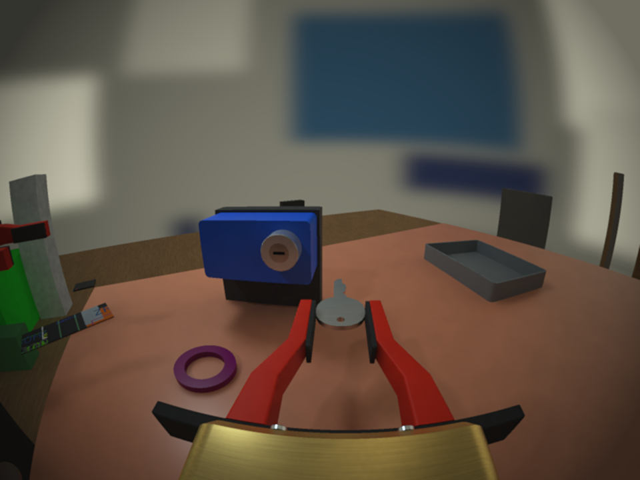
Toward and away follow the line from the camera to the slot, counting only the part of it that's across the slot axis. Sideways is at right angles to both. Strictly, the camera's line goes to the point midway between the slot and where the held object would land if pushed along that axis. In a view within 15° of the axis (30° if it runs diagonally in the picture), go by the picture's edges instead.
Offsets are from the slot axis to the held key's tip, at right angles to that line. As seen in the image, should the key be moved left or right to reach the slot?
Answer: Left
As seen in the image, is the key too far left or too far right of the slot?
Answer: Too far right
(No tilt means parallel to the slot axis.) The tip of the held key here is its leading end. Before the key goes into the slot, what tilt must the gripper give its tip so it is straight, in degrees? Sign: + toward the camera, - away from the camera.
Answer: -4°
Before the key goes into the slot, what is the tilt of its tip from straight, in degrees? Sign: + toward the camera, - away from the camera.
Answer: +4°
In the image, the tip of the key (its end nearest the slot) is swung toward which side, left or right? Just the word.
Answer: left
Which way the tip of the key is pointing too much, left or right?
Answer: It points too much to the left.
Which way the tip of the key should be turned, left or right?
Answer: It should be turned to the right.
